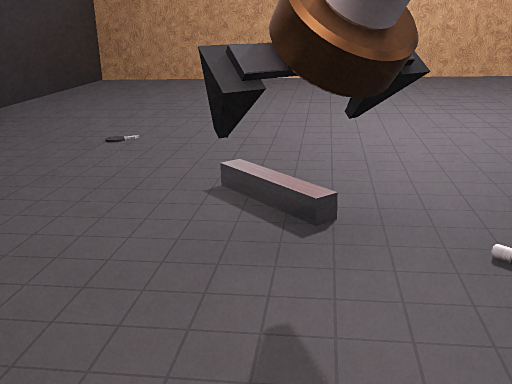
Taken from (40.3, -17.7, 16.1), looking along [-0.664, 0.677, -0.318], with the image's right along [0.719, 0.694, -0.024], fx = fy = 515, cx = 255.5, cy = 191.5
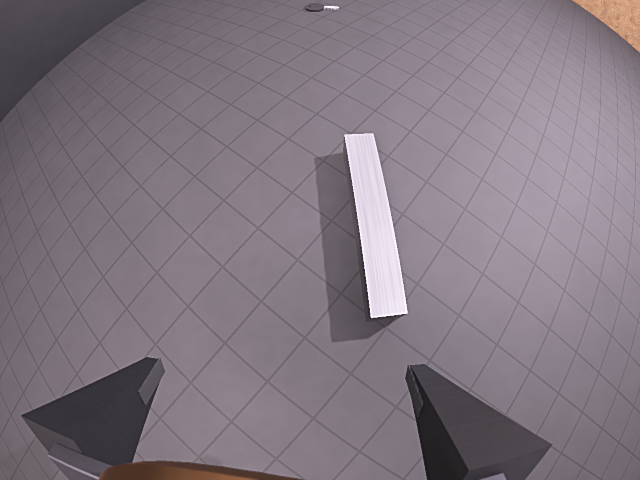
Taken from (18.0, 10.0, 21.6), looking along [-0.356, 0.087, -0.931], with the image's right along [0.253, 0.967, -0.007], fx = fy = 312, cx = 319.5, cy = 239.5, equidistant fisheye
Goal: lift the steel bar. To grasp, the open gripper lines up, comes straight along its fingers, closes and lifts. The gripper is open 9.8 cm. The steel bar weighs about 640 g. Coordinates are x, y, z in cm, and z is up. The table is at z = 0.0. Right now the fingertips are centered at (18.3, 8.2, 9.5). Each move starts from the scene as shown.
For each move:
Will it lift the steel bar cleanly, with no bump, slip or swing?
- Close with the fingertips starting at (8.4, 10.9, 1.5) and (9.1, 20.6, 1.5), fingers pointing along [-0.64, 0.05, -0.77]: Yes
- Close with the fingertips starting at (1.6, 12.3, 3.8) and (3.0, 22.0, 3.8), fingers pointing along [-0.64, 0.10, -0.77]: No
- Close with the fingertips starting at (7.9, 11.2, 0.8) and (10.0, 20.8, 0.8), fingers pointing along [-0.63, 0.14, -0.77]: Yes
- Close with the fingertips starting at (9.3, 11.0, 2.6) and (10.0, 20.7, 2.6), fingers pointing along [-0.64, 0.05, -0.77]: No
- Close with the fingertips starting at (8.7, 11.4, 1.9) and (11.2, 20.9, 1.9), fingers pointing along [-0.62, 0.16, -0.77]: Yes
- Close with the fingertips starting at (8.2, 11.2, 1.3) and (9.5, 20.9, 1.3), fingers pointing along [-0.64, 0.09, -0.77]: Yes
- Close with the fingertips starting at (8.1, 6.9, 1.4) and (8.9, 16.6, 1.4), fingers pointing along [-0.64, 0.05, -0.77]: No
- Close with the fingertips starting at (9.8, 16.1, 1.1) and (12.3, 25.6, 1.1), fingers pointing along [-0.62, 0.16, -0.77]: No
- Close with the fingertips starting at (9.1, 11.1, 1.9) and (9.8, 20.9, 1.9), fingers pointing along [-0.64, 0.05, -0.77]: Yes
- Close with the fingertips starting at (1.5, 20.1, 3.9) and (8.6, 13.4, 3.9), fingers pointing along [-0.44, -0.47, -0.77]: No
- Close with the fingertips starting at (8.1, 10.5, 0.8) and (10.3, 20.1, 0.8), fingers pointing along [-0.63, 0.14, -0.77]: Yes
